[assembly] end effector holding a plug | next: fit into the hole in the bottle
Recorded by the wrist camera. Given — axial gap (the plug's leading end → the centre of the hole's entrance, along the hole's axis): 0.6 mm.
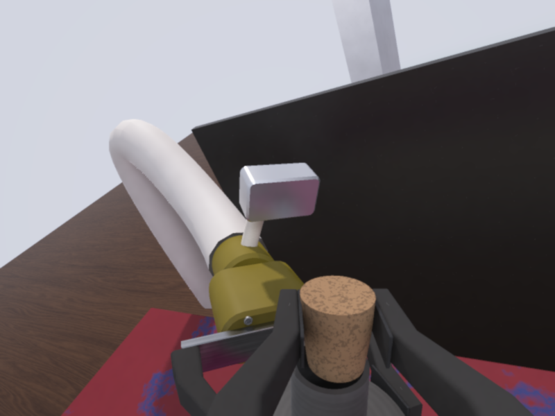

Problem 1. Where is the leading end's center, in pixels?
(335, 360)
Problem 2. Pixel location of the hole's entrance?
(329, 361)
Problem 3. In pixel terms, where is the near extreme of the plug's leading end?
(335, 382)
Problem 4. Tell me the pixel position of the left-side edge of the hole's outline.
(296, 357)
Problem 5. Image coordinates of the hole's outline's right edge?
(363, 366)
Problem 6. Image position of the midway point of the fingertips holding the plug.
(333, 302)
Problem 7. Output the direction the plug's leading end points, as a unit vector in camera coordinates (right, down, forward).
[0.03, 0.96, 0.26]
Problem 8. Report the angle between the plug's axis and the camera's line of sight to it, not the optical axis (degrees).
49
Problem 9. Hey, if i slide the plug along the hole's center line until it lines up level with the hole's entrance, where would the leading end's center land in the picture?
(335, 361)
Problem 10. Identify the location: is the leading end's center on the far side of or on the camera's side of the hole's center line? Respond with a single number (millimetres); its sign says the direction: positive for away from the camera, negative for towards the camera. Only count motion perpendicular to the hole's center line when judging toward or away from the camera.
+0.6
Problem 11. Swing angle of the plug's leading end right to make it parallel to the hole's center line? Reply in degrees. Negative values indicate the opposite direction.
-1
